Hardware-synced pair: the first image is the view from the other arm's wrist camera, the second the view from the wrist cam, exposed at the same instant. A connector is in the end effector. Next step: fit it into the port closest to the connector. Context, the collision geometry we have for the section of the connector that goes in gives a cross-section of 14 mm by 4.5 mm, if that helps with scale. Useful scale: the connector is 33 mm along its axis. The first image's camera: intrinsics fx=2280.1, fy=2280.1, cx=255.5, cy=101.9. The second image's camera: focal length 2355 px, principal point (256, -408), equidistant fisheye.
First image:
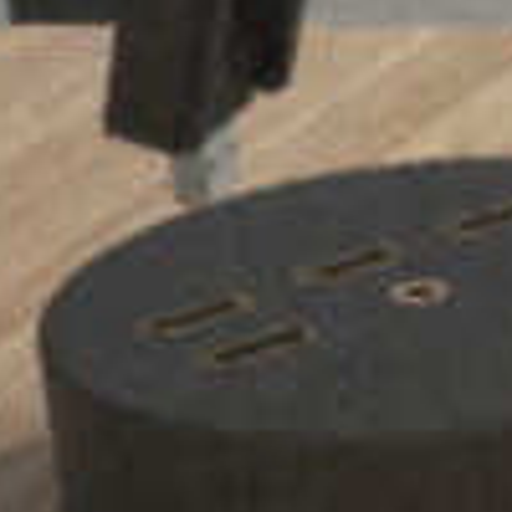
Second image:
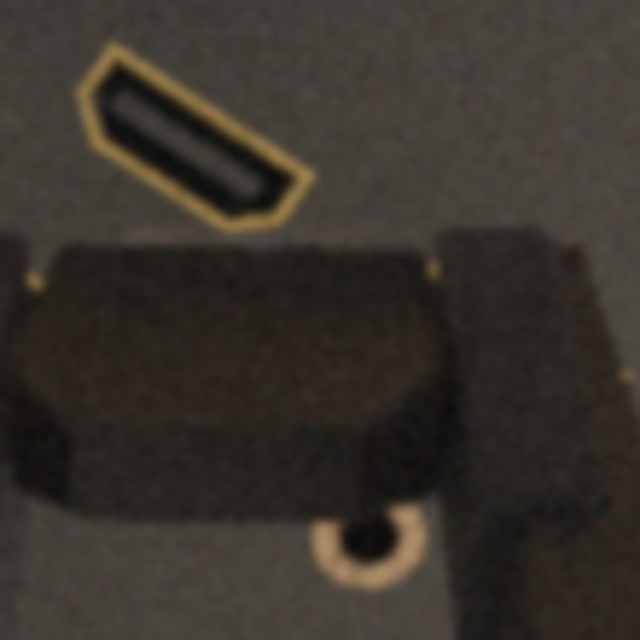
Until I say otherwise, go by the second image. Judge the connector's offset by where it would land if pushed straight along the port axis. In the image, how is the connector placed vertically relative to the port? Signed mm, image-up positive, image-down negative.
-2.6 mm

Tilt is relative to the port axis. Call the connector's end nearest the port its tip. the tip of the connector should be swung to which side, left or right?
left

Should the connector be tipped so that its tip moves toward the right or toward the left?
Its tip should move toward the left.

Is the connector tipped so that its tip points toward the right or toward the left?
Its tip points toward the right.

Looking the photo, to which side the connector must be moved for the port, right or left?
Left

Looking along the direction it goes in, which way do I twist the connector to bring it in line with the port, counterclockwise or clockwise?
Twist it 34° clockwise.

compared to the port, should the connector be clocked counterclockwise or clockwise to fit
clockwise

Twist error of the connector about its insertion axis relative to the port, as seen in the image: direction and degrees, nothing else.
counterclockwise 34°
